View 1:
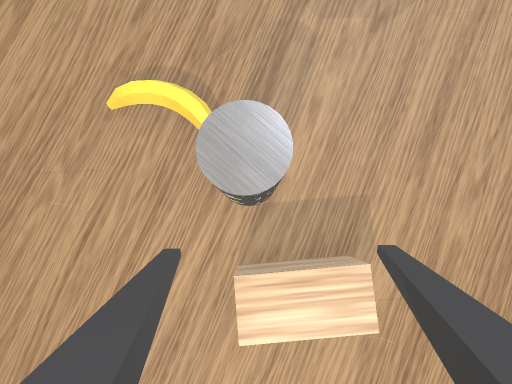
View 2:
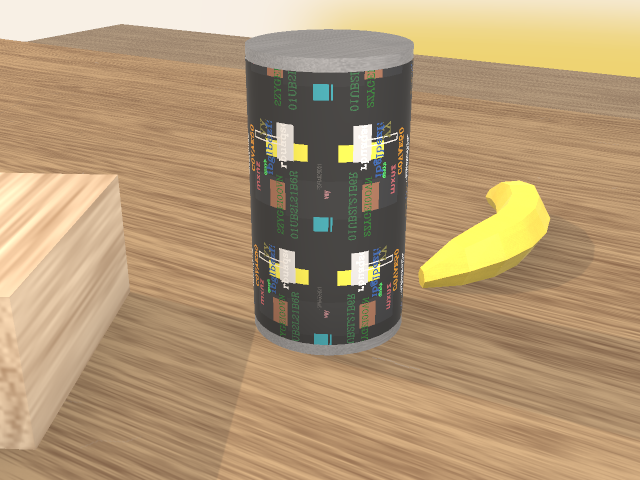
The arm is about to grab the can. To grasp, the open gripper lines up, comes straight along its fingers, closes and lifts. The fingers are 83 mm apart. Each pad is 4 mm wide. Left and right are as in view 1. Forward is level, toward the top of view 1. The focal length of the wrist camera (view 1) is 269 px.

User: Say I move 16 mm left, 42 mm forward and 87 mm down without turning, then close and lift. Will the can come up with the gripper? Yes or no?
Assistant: No

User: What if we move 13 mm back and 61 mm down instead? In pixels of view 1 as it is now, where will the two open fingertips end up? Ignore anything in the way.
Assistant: [206, 261] and [335, 259]

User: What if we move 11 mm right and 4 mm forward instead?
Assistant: [206, 241] and [401, 237]

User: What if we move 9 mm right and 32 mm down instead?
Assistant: [214, 245] and [367, 243]

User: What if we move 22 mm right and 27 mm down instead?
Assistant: [236, 245] and [395, 243]

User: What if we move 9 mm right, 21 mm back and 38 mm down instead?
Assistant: [215, 283] and [365, 280]

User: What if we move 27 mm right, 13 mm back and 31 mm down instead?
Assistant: [247, 269] and [403, 266]

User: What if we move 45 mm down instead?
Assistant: [201, 242] and [342, 240]

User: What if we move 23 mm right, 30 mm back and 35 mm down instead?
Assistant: [238, 300] and [392, 298]
